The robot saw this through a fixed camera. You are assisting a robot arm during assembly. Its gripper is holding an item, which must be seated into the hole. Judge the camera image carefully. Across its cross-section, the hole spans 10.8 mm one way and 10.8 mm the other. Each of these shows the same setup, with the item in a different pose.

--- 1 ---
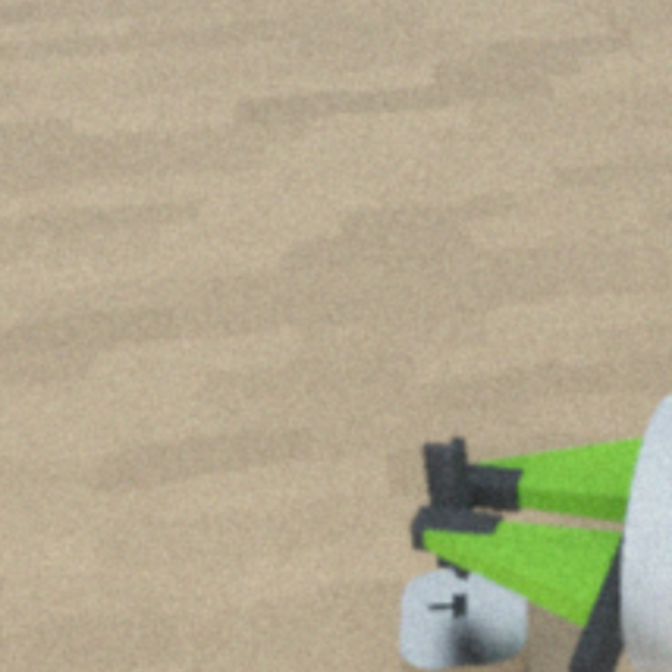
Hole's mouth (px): x=447, y=604

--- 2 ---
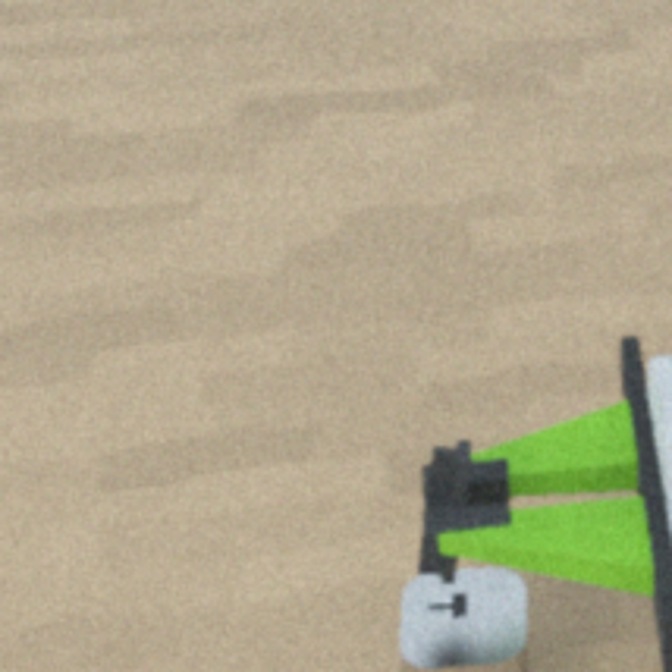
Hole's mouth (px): x=447, y=604

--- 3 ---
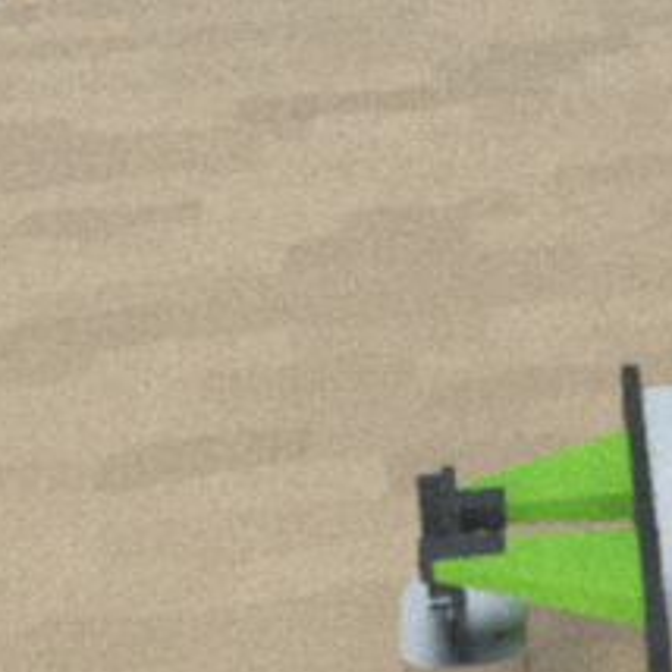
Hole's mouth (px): x=447, y=604

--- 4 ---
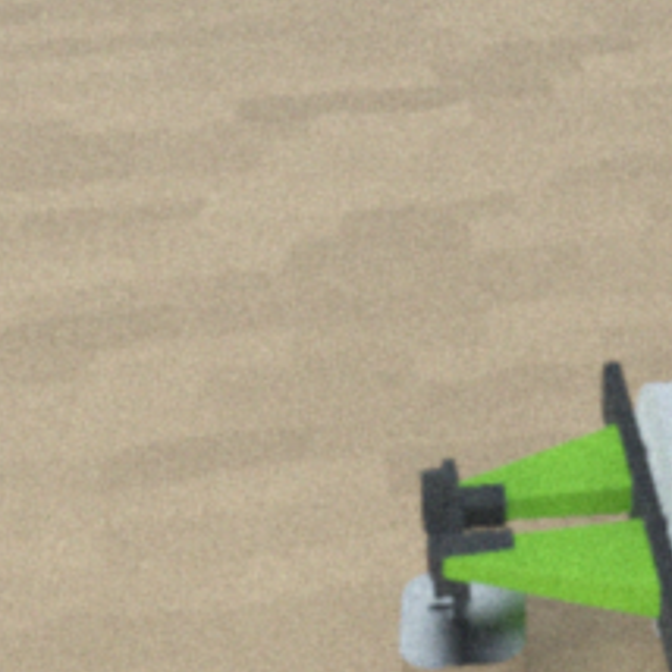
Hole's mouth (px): x=447, y=604

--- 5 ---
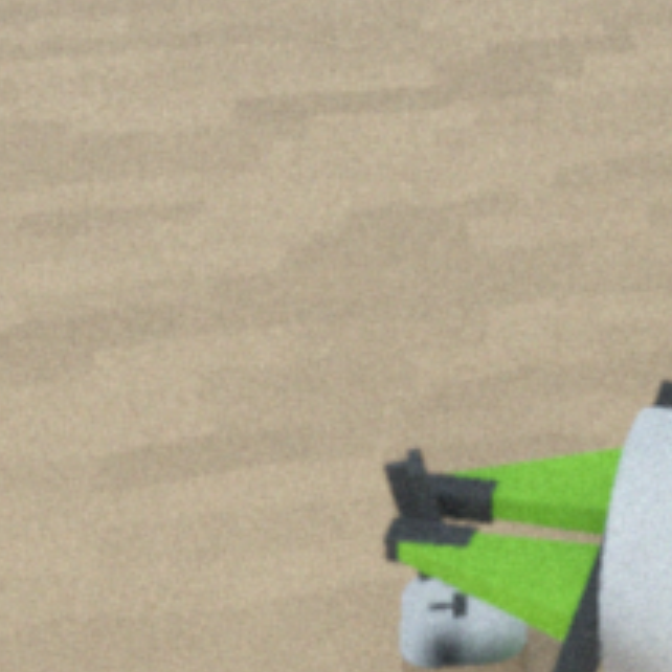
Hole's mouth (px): x=447, y=604

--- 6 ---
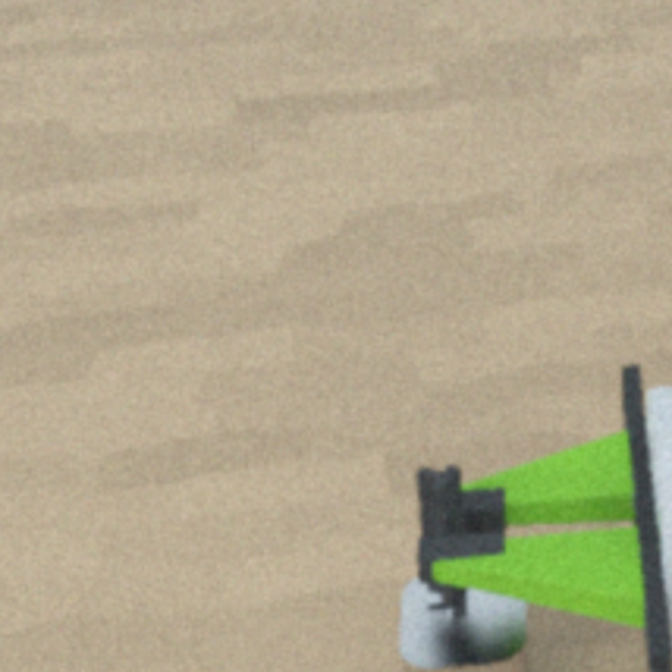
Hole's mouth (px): x=447, y=604

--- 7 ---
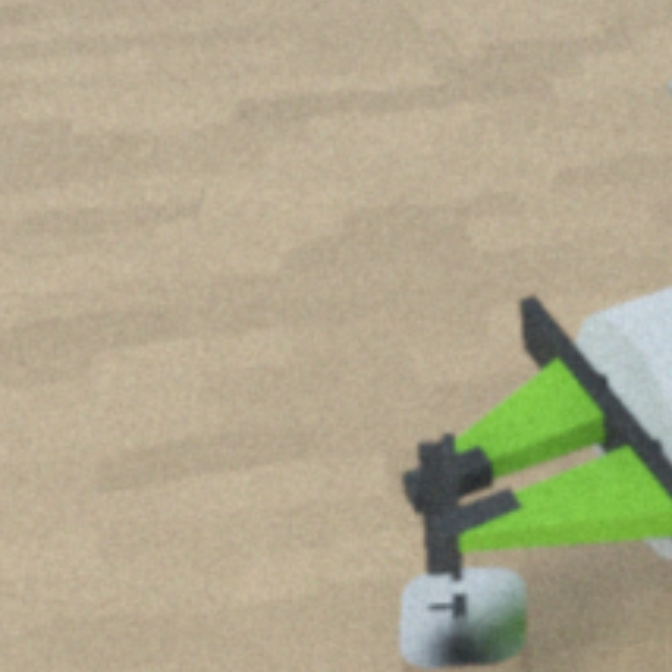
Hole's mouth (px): x=447, y=604

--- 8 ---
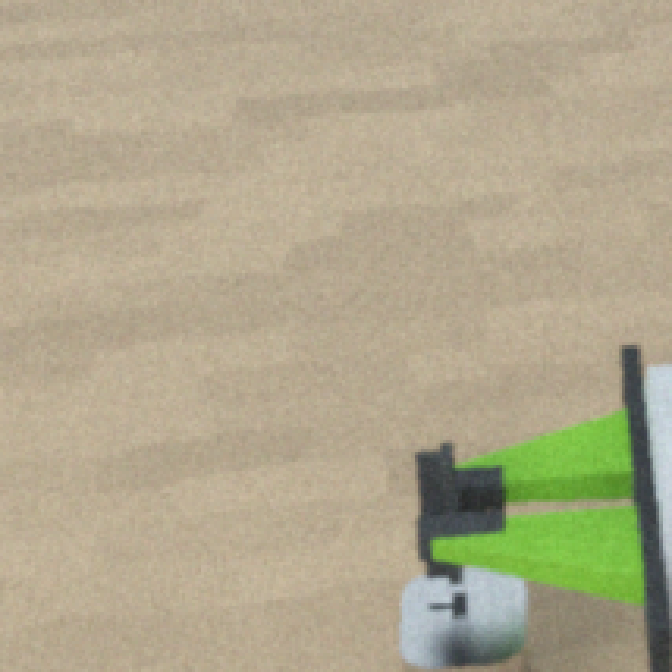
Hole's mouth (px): x=447, y=604
